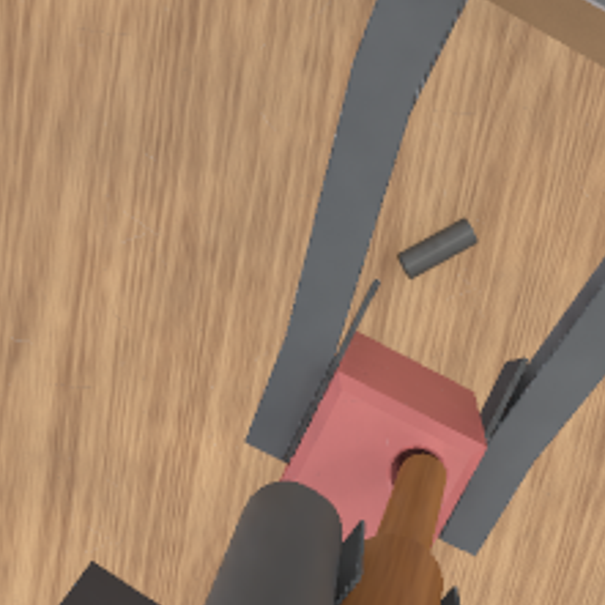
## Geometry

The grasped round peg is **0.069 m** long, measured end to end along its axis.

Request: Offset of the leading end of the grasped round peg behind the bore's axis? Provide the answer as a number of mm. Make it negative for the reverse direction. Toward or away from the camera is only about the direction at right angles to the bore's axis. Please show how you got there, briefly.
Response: Tip at (422,476), bore at (416,475)
Gap along the axis ≈ 16.1 mm
Pushed straight in, it lands at (422,451)
Its miss has a component of 23.2 px toward the viewer
Scale that way ≈ 5.28 px/mm
Offset = 23.2 / 5.28 = 4.4 mm
Answer: -4.4
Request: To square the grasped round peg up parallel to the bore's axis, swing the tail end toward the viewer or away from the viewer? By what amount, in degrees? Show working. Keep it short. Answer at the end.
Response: Tip at (422,476)
30 mm back along its center line: (402,545)
If it were straight, that would be at (423,536)
The difference has a component of 9.6 px away from the viewer
At about 6.72 px/mm, that's 9.6 / 6.72 = 1.4 mm
Its tail end leans asin(1.4 / 30) = 3° that way, so its tip points toward the viewer
Answer: toward, 3 degrees
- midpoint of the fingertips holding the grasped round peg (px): (383,586)
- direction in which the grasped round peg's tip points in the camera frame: [0.09, -0.33, 0.94]
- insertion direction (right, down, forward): [-0.01, -0.29, 0.96]
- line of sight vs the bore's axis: 16 degrees
